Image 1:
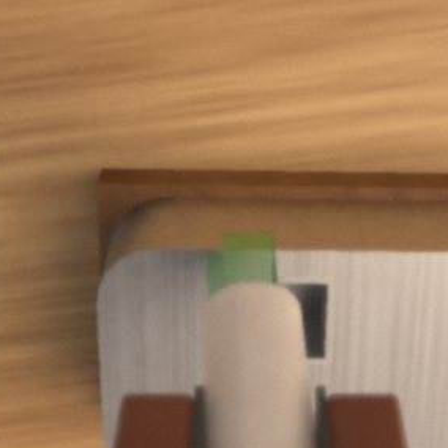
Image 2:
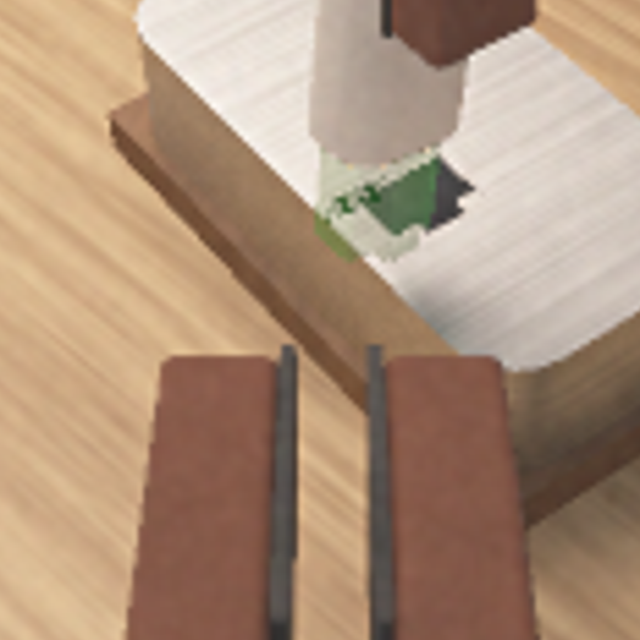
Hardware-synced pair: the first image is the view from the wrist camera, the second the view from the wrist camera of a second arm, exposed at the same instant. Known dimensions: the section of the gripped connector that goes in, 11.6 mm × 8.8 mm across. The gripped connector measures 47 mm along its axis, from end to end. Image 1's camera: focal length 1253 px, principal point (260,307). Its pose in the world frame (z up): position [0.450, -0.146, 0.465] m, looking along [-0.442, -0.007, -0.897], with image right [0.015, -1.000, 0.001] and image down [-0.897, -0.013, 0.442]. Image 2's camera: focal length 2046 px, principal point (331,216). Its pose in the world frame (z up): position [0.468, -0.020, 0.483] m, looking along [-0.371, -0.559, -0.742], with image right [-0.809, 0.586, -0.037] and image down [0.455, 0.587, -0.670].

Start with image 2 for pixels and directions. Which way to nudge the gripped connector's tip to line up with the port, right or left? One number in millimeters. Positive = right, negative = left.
+5.5
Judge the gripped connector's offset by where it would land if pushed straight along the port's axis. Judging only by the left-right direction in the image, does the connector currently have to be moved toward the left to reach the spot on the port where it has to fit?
No
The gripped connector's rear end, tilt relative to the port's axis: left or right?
right
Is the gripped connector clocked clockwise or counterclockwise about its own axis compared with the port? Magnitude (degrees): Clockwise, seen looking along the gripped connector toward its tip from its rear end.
1° counterclockwise
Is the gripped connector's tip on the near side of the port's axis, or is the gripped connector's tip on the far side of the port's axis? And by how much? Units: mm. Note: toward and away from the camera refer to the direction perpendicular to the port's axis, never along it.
13.8 mm to the near side
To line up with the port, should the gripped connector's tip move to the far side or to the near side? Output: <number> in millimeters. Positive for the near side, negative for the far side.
-13.8
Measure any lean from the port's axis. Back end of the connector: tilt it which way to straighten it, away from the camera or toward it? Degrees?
Toward the camera, 8°
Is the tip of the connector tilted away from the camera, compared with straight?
No
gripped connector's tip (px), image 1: (248,268)
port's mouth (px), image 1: (301,321)
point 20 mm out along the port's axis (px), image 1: (306,389)
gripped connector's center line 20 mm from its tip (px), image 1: (253,359)
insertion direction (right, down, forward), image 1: [0.00, -0.44, 0.90]
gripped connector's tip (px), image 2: (371,230)
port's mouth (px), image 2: (417,195)
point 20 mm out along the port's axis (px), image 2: (416,77)
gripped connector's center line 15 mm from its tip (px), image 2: (383,127)
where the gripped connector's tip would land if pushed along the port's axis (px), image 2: (373,282)
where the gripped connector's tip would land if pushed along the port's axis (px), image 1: (248,241)
